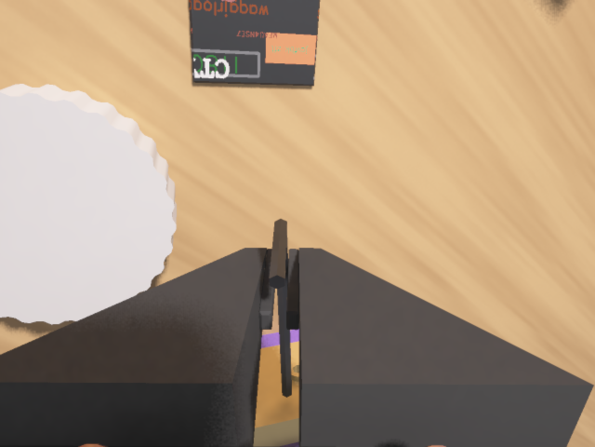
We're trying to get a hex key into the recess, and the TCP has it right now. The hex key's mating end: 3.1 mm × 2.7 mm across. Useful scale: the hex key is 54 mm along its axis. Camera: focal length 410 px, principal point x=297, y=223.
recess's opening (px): x=297, y=368
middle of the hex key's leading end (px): x=287, y=393
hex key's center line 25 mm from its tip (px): x=284, y=324
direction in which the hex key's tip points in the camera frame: [0.01, 0.87, 0.50]
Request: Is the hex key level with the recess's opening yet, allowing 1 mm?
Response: yes
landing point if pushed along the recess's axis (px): x=287, y=393
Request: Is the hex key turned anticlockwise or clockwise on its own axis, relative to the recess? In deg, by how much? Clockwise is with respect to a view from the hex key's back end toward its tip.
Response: Can't tell exactly from this view: probably between 39 degrees clockwise and 9 degrees clockwise. I'd look again from closer, or from another side.
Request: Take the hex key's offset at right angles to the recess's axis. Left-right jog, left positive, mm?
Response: -3.2 mm
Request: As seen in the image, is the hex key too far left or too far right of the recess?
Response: Too far left
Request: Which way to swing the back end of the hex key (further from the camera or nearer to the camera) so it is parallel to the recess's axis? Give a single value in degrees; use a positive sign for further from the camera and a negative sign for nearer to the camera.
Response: 3
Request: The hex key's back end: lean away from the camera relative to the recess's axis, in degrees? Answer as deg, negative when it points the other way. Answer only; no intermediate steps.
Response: -3
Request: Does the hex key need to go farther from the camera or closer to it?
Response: Farther from the camera, by 8.8 mm.
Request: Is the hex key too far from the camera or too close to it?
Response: Too close to the camera, by 8.8 mm.
